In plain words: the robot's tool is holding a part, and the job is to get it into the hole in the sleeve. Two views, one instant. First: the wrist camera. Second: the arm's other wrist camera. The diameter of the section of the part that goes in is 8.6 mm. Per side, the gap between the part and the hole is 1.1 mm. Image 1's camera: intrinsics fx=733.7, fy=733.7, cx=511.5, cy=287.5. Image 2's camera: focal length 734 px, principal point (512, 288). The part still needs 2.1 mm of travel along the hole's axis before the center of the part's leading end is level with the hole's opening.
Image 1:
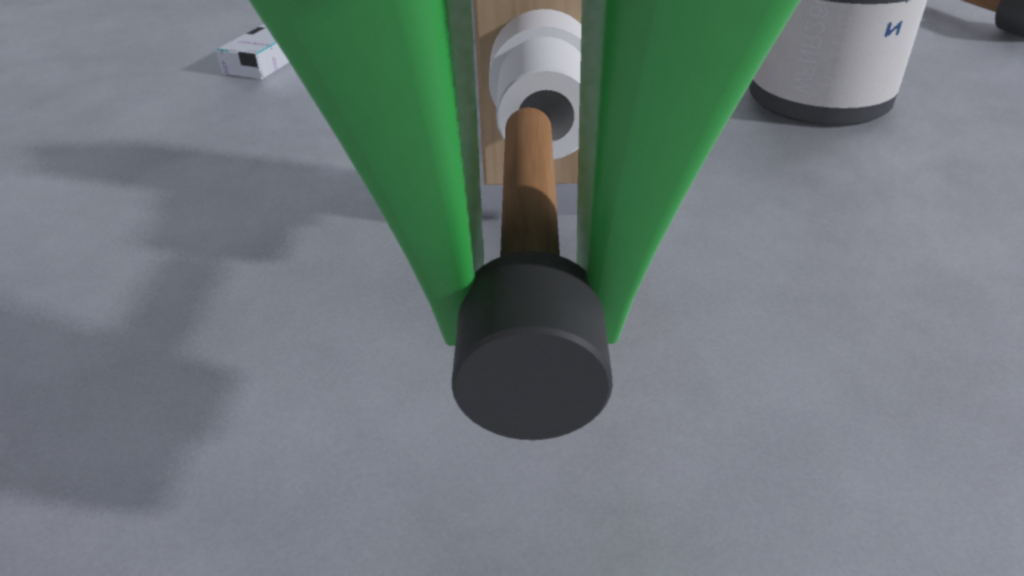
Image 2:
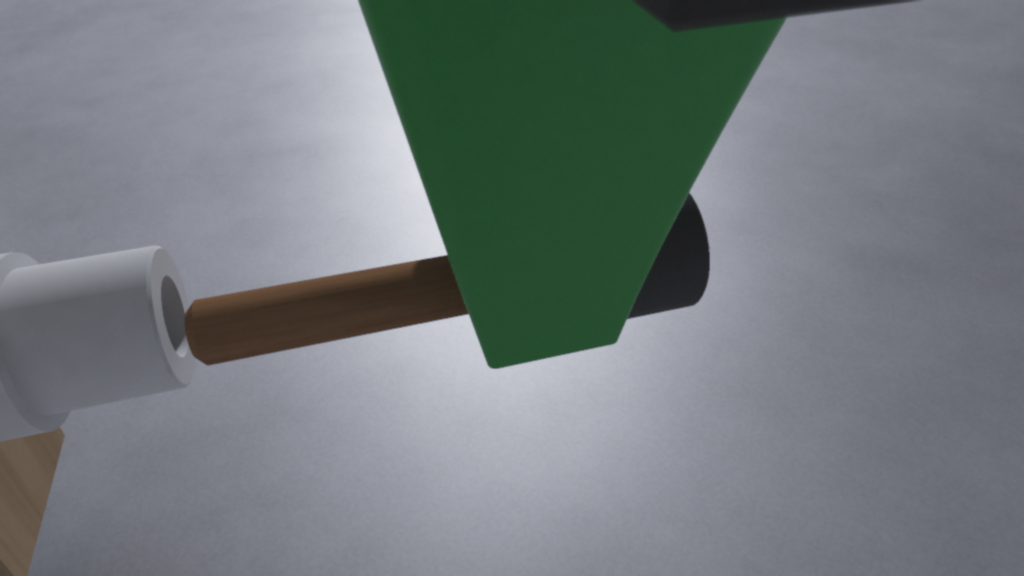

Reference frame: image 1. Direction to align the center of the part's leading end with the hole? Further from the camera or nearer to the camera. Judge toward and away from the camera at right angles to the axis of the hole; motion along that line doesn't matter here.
Nearer
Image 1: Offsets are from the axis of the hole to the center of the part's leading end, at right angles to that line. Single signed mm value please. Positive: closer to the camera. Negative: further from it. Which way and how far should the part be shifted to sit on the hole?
0.7
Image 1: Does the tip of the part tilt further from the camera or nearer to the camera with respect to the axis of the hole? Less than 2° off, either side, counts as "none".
none
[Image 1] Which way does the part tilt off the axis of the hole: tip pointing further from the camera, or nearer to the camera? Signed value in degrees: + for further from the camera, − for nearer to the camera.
0
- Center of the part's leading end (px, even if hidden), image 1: (528, 126)
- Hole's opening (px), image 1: (545, 116)
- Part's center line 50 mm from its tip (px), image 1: (530, 293)
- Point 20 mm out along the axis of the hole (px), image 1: (548, 169)
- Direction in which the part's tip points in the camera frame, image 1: [0.01, -0.62, 0.78]
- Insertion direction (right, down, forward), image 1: [0.01, -0.62, 0.78]
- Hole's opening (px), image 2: (174, 316)
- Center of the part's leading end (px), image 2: (192, 334)
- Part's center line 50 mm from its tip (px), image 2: (564, 264)
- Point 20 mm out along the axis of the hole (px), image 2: (330, 287)
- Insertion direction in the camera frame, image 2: [-0.96, 0.18, -0.19]
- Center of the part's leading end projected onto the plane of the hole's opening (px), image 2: (174, 337)
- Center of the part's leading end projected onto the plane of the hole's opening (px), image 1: (528, 121)
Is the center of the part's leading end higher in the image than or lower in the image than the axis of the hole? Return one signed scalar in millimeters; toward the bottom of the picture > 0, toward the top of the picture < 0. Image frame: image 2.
2.7
